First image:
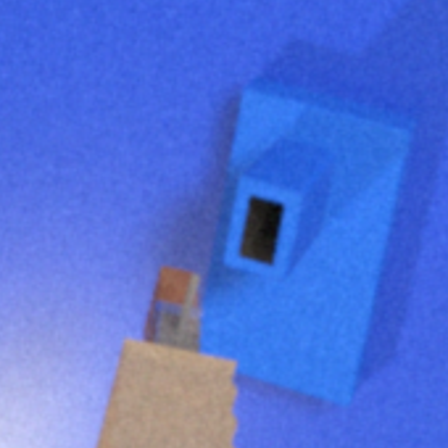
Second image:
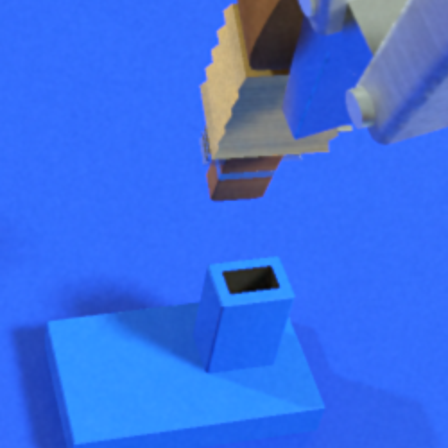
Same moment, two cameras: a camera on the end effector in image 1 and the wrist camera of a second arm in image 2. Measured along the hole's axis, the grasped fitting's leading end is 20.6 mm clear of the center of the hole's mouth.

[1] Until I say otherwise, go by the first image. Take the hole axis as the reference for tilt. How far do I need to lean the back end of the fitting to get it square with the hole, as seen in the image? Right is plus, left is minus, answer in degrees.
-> -17°
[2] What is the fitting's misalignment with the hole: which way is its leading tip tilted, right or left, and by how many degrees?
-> Left, 17 degrees
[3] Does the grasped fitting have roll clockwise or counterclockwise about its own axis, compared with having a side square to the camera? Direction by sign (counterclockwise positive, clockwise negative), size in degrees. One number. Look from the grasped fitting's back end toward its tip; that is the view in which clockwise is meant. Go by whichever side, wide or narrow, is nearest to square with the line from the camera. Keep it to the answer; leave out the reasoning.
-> -9
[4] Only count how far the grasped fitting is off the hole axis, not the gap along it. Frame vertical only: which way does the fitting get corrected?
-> Toward the top
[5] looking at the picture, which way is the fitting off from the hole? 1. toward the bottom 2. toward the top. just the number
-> 1
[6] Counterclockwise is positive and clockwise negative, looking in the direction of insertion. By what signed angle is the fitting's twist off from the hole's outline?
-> -5°
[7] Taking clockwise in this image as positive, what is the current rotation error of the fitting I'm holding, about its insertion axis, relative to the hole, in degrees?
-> +5°
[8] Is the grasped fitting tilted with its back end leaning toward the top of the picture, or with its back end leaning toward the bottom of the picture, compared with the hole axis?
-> Down
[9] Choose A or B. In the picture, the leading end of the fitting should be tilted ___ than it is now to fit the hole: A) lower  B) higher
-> A
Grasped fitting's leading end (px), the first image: (171, 293)
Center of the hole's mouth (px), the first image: (261, 230)
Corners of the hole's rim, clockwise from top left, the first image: (249, 194), (285, 204), (273, 266), (237, 256)
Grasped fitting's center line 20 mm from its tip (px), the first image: (166, 367)
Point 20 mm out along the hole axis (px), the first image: (224, 275)
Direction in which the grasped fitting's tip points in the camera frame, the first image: [-0.04, -0.31, 0.95]
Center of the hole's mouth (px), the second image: (250, 279)
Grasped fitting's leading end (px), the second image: (232, 189)
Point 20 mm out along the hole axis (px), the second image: (267, 216)
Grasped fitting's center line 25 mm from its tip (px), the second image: (256, 135)
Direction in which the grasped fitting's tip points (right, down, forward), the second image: [-0.05, 0.47, 0.88]
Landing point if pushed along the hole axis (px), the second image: (218, 255)
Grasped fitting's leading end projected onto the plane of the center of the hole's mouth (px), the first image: (214, 246)
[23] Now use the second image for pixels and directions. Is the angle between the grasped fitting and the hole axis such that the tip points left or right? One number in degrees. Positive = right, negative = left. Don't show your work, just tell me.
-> -5
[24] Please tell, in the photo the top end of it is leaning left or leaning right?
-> right
